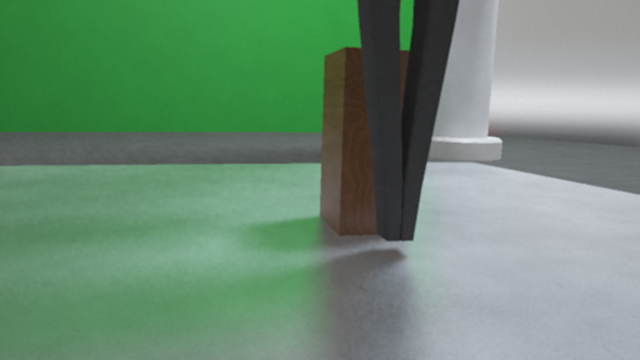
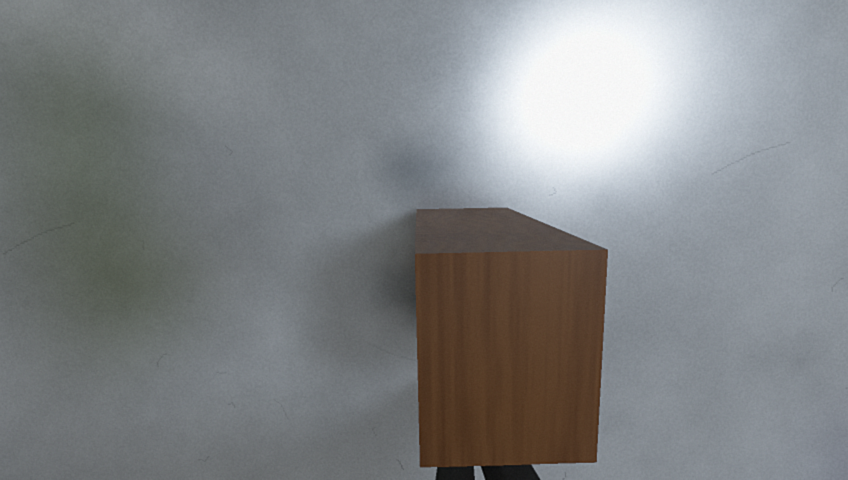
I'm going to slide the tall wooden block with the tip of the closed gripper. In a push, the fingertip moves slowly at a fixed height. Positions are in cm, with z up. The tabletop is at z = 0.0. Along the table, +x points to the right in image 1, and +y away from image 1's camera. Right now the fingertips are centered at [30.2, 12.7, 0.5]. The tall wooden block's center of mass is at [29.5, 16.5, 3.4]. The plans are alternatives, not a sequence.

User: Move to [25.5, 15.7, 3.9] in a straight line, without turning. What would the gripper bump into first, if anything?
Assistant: The tall wooden block

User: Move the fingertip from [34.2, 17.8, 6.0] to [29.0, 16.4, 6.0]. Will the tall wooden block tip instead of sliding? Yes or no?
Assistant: Yes

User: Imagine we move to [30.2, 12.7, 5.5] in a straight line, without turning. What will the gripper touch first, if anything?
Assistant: Nothing
